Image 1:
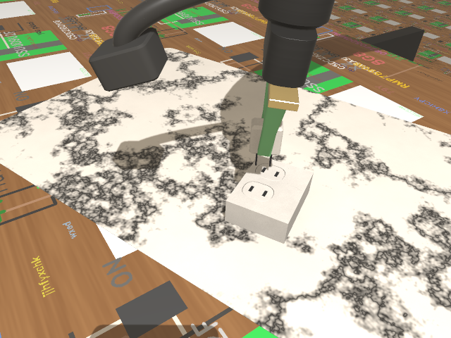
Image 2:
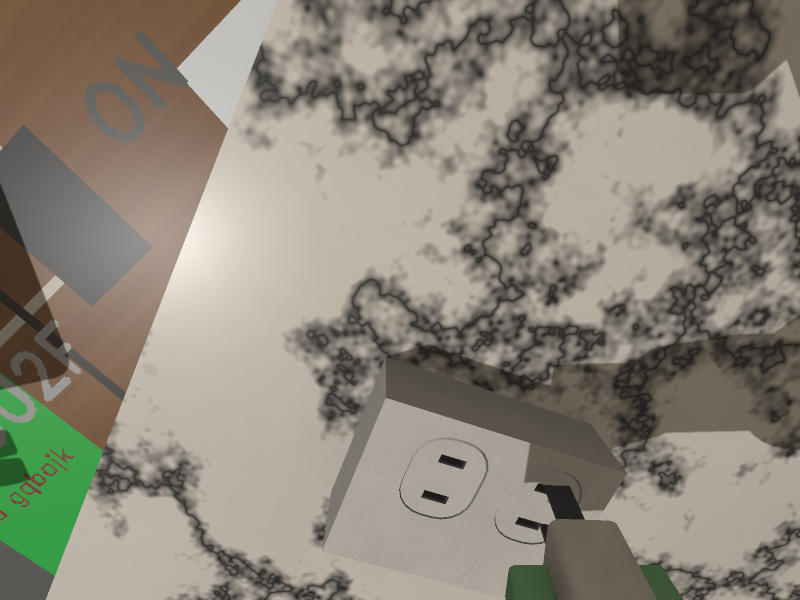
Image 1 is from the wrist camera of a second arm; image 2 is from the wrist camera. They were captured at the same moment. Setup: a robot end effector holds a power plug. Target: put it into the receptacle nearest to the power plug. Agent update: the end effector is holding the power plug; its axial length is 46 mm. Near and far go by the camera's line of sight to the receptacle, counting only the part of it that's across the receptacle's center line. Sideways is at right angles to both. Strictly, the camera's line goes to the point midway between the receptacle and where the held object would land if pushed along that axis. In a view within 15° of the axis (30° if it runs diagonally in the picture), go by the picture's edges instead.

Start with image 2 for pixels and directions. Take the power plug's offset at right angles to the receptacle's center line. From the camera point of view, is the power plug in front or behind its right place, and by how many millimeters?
In front, 6.4 mm
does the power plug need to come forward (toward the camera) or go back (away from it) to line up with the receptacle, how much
back, 6.4 mm
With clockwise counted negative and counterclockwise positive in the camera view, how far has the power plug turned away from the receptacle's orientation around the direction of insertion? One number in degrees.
+21°
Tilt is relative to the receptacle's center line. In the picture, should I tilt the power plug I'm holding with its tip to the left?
Yes
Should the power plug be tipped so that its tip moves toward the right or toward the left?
Its tip should move toward the left.
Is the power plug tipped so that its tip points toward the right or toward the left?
Its tip points toward the right.
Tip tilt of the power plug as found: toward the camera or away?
As found, the tip is tilted 3° away from the camera.
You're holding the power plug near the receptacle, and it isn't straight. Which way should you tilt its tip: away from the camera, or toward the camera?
toward
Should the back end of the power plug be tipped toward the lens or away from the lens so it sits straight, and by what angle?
Away from the lens, 3°
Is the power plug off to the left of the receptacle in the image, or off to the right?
It's off to the right.
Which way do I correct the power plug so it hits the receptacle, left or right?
left
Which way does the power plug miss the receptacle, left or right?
right
